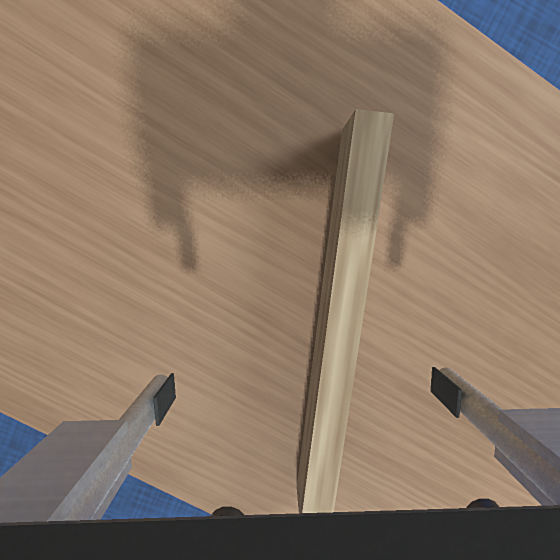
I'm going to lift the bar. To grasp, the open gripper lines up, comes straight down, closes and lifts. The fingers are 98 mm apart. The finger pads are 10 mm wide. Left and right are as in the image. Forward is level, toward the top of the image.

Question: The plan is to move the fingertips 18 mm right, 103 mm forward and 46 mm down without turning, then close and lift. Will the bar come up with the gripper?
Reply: Yes.
